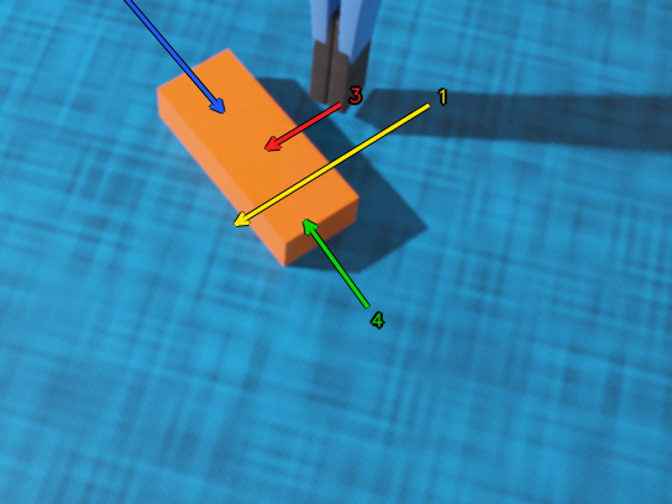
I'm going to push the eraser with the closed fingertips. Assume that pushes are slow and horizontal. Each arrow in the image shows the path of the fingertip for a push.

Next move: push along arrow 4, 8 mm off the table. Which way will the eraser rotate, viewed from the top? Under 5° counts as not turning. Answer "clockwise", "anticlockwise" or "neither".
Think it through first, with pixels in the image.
The push goes from (367, 306) to (305, 222).
In the image, it goes mostly up.
The center of mass is at (254, 154).
The push's line passes through the center of mass.
Pushing up, through the center of mass, slides it with almost no turn.
Answer: neither
